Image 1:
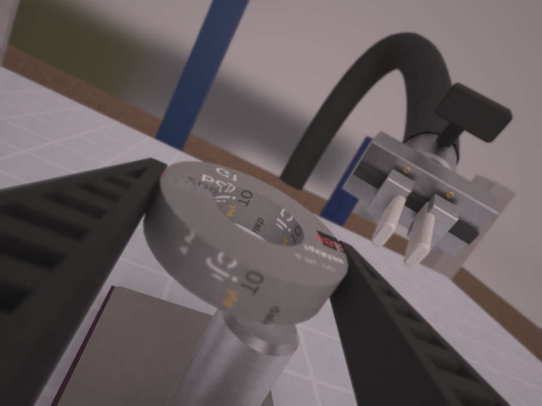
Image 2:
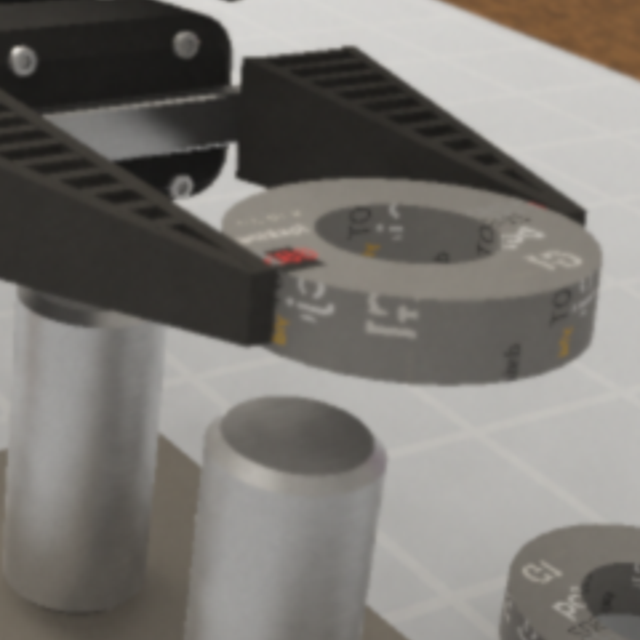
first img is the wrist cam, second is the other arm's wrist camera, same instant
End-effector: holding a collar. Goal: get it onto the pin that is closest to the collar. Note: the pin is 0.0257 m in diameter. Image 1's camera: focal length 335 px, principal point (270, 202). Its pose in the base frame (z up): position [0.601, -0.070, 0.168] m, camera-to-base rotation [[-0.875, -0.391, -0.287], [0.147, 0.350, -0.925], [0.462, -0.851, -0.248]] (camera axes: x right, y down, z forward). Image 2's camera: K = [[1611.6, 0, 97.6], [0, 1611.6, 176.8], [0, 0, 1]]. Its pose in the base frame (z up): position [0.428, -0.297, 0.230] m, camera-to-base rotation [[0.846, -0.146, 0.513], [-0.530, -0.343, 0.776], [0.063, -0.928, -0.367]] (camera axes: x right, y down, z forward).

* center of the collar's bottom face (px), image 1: (240, 248)
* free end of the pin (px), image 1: (263, 315)
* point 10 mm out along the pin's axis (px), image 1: (279, 288)
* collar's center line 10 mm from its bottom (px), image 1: (257, 218)
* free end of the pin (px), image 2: (297, 433)
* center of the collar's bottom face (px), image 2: (401, 311)
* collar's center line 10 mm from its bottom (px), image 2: (407, 244)
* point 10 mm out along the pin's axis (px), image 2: (305, 370)
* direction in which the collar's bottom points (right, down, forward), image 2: [-0.02, 0.96, 0.29]
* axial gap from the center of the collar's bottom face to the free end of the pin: 16.5 mm
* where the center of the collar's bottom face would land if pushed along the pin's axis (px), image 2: (386, 413)
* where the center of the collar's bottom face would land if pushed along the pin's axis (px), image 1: (214, 296)

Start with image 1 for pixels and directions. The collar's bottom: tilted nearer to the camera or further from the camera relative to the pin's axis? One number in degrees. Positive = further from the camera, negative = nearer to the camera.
+5

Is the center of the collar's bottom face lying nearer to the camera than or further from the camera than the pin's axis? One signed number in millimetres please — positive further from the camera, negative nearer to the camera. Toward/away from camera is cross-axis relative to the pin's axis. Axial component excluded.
-4.5

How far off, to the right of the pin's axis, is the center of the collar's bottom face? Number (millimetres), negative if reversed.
-14.9

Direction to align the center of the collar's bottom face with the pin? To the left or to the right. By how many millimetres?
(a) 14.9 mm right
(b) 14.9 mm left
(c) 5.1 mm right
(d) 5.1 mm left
a

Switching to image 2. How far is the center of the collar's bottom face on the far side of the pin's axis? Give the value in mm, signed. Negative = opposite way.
+9.8
